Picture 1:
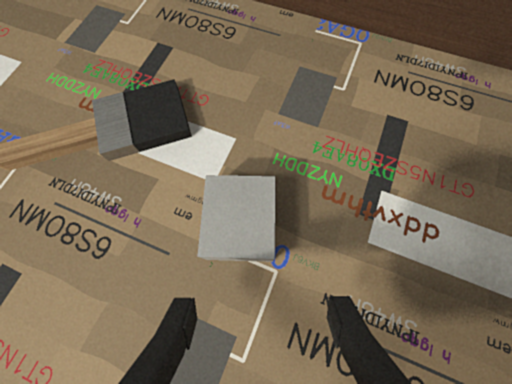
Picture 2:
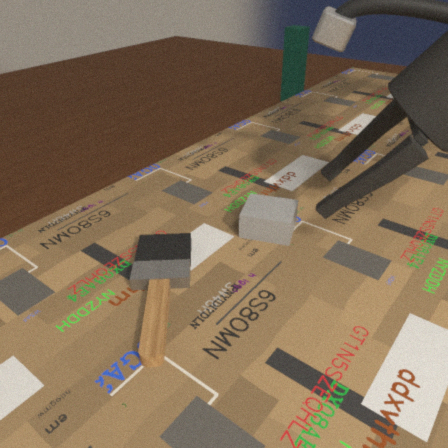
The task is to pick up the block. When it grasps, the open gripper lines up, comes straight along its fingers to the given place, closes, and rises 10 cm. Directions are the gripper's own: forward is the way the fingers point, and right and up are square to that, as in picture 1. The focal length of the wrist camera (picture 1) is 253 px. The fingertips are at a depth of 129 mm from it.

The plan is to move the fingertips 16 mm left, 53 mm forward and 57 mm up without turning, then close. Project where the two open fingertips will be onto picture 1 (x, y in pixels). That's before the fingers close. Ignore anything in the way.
(181, 172) and (288, 170)

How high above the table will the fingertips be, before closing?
42 mm

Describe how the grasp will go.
The fingers miss it, and close on air.

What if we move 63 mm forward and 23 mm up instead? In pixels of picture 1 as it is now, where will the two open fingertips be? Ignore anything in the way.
(213, 214) and (307, 212)

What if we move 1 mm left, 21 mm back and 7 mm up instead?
(181, 333) and (338, 332)

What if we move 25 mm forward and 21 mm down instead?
(208, 302) and (313, 301)

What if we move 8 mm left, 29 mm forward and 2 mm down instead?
(194, 274) and (303, 273)

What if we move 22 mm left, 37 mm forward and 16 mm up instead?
(172, 242) and (279, 241)

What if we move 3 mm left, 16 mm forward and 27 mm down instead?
(201, 321) and (311, 320)
